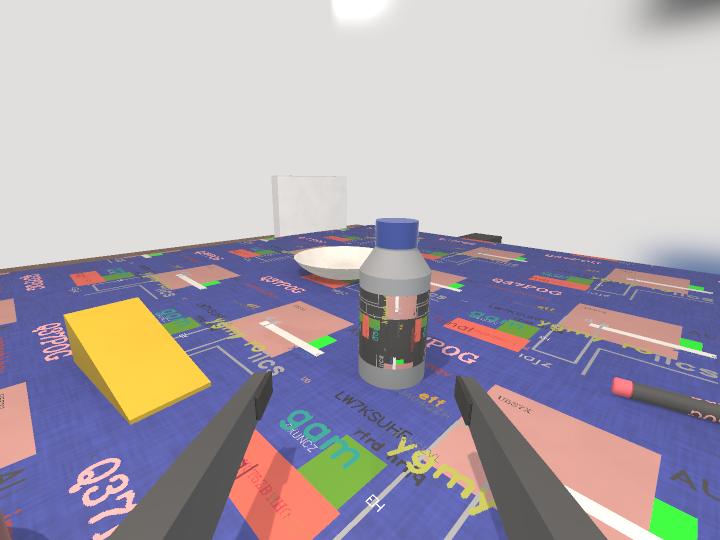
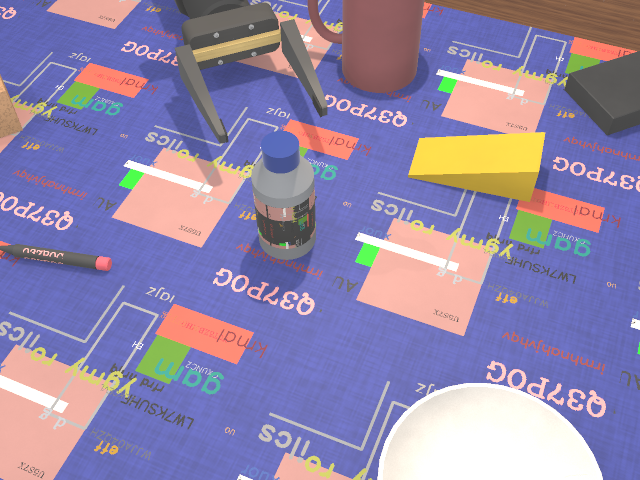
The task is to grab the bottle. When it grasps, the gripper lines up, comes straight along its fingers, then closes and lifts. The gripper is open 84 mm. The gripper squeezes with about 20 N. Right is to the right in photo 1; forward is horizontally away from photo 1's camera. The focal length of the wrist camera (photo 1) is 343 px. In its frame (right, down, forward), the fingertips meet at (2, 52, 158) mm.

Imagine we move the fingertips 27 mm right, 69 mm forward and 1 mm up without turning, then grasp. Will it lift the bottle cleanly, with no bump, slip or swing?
No

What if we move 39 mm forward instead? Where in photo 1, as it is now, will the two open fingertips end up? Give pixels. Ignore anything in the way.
(289, 341) and (436, 345)

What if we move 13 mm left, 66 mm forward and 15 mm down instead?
(279, 343) and (406, 346)
